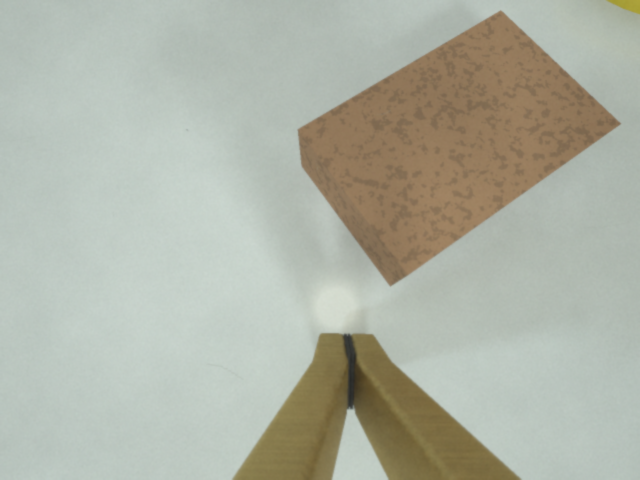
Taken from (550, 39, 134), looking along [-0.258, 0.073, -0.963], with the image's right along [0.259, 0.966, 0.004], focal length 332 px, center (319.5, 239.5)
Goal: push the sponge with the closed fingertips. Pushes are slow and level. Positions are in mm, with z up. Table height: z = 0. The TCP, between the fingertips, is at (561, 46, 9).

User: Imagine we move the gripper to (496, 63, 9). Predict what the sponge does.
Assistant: It slides, and turns clockwise by about 20° (seen from above).

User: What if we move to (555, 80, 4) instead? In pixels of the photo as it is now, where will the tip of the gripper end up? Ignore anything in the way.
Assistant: (427, 316)

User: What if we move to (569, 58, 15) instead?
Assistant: (390, 375)

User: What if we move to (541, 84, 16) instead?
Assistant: (433, 273)
